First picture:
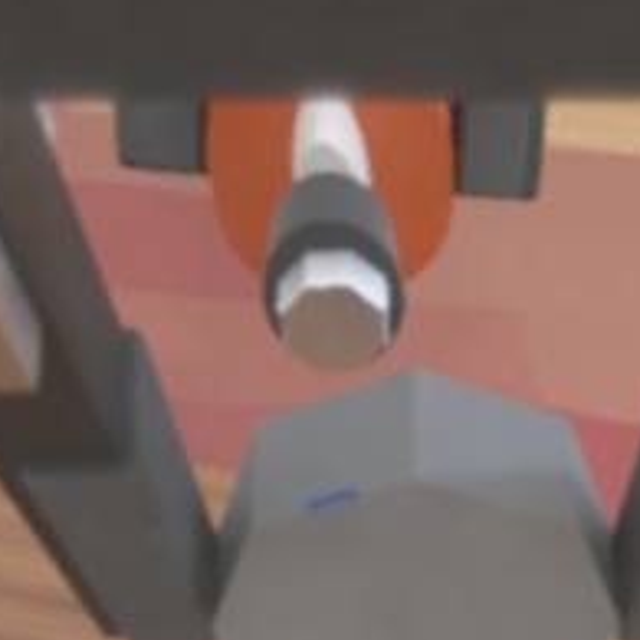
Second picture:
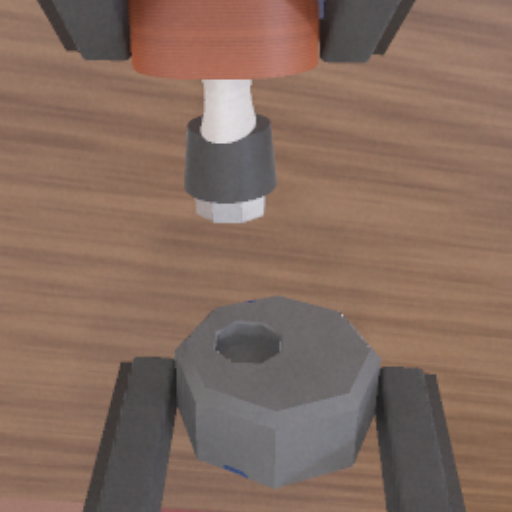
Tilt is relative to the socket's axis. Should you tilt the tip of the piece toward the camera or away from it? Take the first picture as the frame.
away

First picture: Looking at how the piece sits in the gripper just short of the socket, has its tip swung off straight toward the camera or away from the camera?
Its tip has swung 3° toward the camera.

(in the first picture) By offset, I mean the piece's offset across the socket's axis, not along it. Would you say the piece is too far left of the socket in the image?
Yes

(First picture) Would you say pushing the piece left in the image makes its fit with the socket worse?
Yes

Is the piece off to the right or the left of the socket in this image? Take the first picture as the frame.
The left
